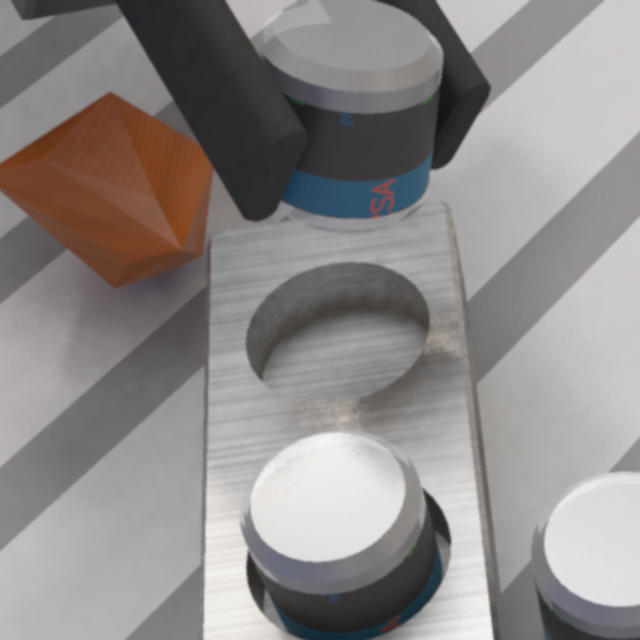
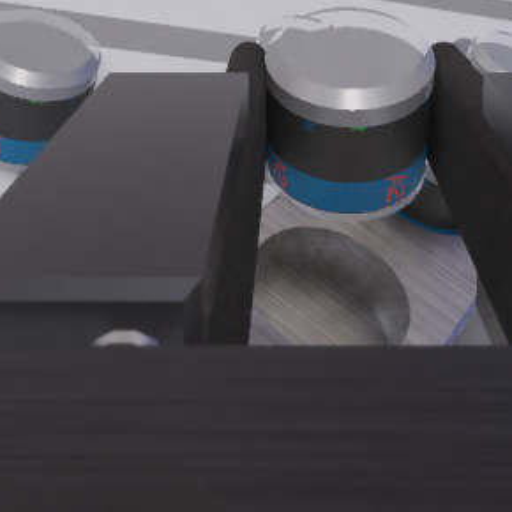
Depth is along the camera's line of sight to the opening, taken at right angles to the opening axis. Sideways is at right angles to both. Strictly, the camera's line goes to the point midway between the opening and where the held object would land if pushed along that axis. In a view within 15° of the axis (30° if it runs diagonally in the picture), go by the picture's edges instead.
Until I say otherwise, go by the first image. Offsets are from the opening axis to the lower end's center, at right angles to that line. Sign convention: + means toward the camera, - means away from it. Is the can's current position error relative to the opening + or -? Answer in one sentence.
The error is -.

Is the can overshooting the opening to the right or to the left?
right

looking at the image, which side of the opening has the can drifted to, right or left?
right

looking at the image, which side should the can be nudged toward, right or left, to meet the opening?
left

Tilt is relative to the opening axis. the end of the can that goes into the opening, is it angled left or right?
left

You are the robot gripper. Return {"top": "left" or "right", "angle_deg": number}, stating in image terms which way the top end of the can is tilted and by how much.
{"top": "right", "angle_deg": 16}

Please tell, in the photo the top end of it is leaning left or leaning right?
right

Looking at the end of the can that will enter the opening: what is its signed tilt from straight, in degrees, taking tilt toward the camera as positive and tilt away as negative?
8°
